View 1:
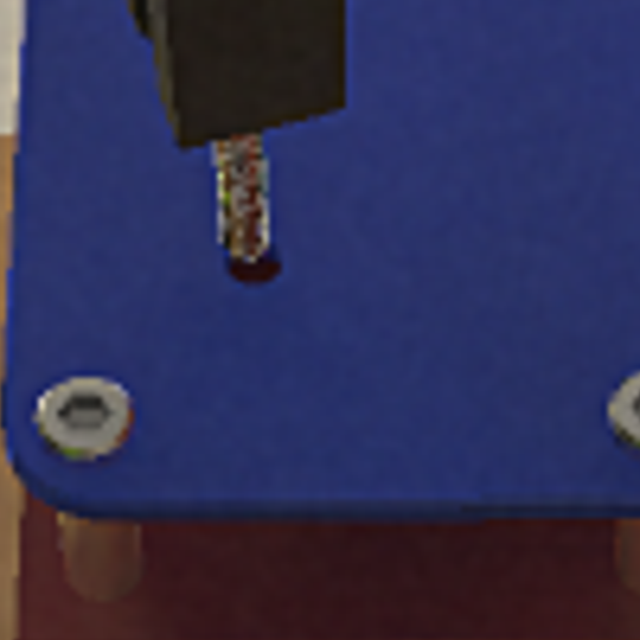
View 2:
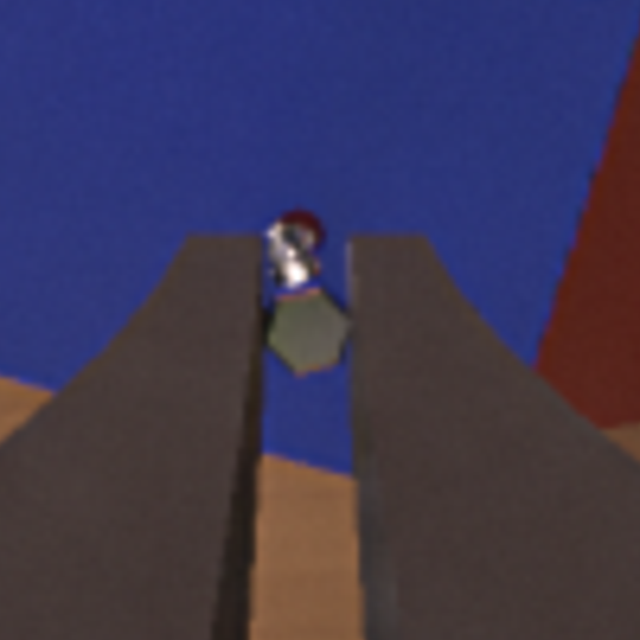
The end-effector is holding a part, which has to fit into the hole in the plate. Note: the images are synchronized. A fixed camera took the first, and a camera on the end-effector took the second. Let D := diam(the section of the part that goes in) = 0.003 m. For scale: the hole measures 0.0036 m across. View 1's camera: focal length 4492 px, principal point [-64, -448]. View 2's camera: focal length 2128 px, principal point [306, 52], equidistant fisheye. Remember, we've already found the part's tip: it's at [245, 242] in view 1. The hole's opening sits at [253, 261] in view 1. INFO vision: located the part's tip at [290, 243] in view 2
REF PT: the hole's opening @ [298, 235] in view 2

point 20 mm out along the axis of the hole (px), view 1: [236, 59]
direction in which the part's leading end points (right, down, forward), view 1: [0.09, 0.68, 0.72]
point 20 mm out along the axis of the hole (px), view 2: [297, 304]
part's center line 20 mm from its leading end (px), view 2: [304, 315]
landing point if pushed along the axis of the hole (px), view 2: [290, 239]
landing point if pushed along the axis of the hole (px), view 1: [246, 256]
